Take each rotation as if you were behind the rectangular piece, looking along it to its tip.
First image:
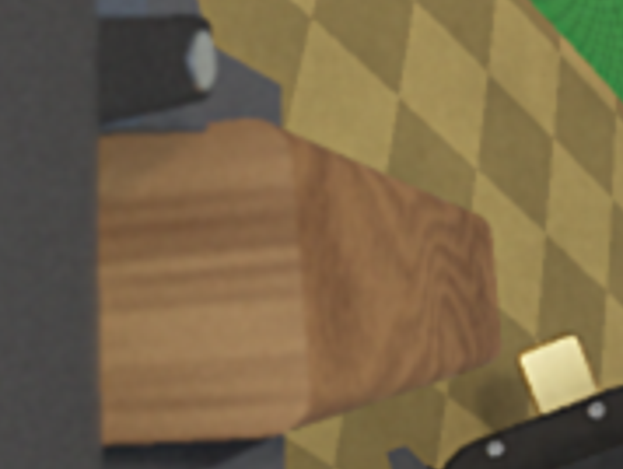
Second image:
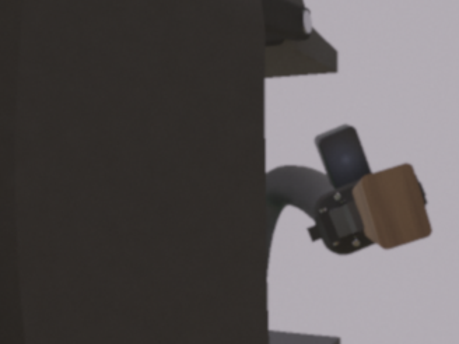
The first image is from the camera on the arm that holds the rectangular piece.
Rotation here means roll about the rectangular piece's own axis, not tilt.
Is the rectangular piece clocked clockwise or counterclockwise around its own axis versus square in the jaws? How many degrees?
5 deg counterclockwise

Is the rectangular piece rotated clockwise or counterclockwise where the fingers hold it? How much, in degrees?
5 deg counterclockwise
